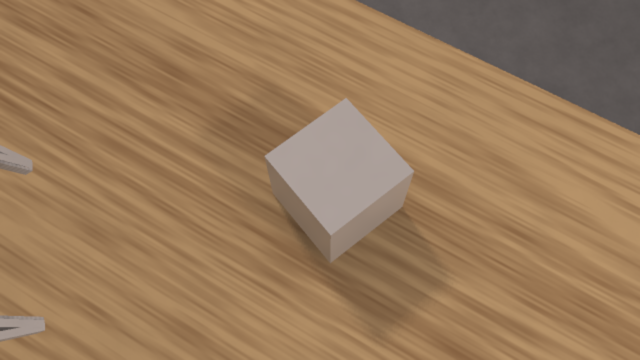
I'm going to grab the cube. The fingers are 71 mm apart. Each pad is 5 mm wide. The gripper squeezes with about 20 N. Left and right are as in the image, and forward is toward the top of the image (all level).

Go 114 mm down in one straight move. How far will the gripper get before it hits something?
All the way
